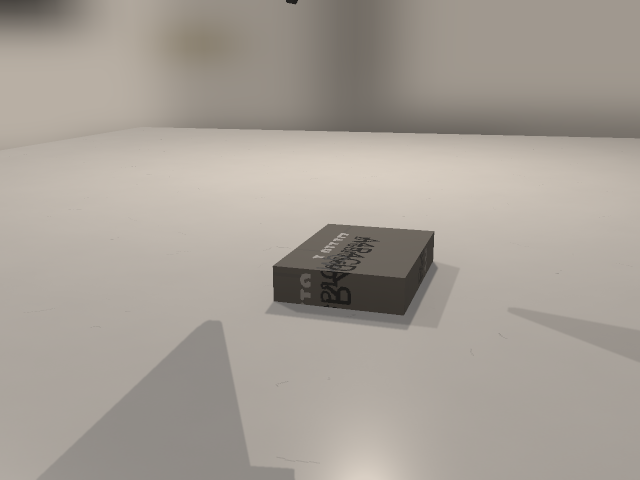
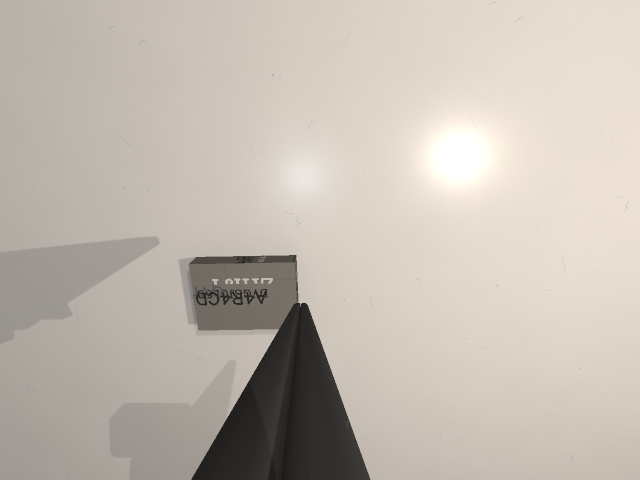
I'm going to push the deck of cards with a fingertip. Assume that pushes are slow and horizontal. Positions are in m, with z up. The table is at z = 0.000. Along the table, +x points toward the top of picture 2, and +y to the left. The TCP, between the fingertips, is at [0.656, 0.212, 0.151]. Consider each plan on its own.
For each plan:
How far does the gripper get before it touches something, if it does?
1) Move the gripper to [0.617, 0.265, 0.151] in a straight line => All the way
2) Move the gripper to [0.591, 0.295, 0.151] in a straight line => All the way
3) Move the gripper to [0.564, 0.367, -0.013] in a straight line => About 0.224 m
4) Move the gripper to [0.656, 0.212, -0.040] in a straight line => About 0.151 m
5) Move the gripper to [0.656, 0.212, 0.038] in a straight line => All the way
